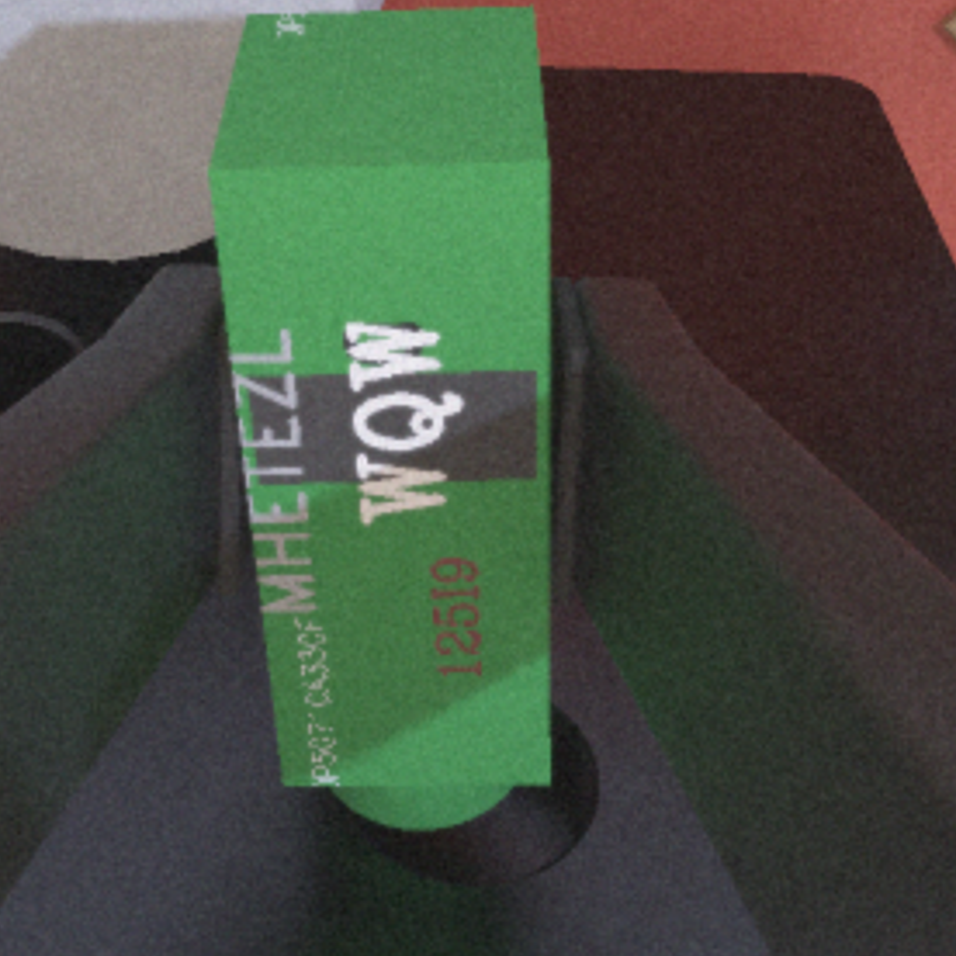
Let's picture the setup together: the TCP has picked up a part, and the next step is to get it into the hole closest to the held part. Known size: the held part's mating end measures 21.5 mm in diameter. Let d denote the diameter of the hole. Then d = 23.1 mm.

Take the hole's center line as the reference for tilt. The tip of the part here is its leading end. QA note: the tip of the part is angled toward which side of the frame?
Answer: Right
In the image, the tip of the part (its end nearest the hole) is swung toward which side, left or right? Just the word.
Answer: right
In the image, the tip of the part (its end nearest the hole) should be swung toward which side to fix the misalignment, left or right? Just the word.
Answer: left
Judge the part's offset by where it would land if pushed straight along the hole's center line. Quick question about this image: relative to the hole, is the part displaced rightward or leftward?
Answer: It's displaced leftward.
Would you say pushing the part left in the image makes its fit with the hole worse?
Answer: Yes
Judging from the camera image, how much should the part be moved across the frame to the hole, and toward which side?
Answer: 4.8 mm toward the right
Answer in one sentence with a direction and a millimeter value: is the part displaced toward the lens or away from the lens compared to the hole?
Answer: It is displaced 1.9 mm away from the lens.
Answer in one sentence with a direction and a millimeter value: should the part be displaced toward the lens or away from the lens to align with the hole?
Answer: It should be displaced 1.9 mm toward the lens.
